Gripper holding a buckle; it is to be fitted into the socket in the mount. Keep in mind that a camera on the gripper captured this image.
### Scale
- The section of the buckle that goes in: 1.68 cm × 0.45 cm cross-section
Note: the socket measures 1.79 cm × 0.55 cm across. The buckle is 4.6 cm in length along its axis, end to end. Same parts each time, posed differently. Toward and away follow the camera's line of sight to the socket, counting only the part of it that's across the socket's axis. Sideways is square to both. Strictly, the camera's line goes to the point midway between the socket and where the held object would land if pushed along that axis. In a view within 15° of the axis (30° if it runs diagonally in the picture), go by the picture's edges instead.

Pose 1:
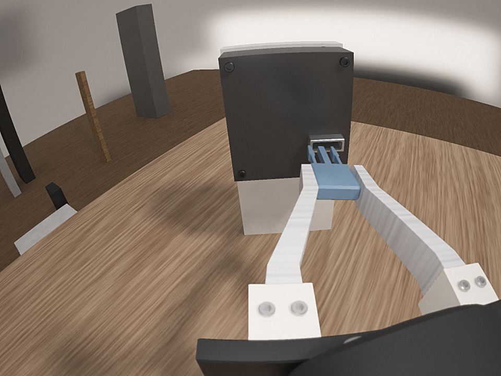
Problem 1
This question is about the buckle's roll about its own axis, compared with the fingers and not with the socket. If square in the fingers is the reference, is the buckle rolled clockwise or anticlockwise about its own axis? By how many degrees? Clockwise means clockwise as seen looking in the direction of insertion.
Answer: 0 degrees
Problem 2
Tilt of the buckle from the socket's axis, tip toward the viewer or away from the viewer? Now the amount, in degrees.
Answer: Away, 2 degrees
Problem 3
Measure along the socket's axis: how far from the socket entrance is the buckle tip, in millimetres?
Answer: 2.1 mm

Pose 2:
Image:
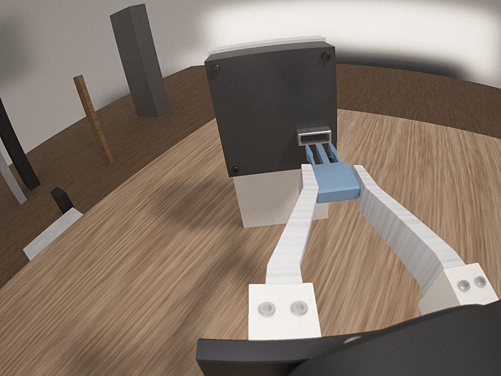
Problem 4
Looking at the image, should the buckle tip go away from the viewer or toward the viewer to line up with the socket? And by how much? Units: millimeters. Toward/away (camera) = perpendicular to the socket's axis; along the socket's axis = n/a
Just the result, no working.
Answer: Toward, 0.1 mm
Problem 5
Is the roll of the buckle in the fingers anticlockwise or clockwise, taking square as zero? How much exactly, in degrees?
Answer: Anticlockwise, 8 degrees
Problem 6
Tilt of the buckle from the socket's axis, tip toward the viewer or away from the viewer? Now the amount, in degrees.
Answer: 0 degrees
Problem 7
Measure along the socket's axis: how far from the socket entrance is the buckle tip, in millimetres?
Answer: 10.3 mm

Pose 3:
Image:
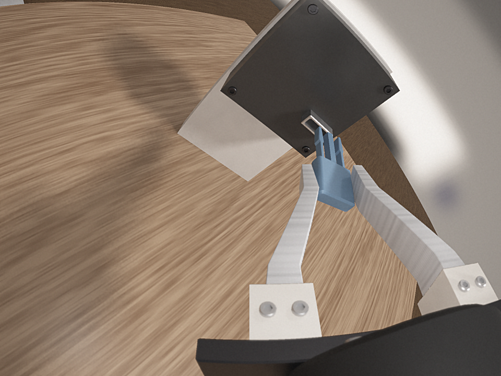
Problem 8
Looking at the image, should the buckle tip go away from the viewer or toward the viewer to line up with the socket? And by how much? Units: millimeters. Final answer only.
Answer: Away, 5.1 mm
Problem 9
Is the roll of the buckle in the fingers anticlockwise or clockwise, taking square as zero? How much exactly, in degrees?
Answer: Clockwise, 26 degrees
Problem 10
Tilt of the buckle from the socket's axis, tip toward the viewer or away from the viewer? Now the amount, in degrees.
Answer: Toward, 6 degrees
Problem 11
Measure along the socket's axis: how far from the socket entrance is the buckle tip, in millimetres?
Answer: 12.7 mm

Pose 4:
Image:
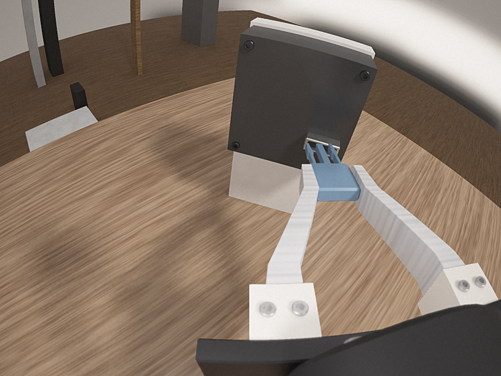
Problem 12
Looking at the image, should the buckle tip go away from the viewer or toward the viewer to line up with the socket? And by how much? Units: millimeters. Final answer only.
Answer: Away, 2.6 mm
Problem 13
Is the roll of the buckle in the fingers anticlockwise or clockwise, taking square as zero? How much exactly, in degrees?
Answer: 0 degrees
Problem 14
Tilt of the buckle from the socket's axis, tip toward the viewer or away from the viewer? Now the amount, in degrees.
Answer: Away, 7 degrees
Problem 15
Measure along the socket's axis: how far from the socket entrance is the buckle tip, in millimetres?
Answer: 2.5 mm

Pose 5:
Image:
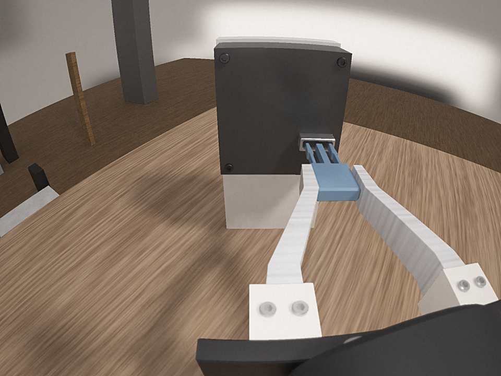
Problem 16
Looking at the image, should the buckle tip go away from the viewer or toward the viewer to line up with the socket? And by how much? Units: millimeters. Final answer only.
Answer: 0.0 mm
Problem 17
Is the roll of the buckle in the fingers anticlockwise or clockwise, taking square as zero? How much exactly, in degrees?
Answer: 0 degrees
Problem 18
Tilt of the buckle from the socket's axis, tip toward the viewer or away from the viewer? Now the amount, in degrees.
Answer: 0 degrees
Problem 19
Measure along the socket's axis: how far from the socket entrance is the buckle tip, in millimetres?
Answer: 1.7 mm

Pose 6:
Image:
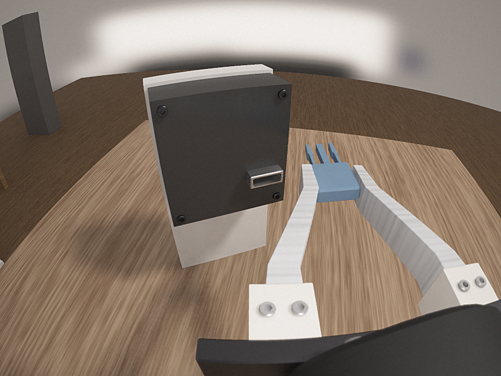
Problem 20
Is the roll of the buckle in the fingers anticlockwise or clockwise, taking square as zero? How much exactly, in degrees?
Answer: Anticlockwise, 5 degrees
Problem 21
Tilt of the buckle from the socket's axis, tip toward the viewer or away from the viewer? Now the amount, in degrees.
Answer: Away, 14 degrees
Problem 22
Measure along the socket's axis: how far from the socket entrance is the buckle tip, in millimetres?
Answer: 4.7 mm
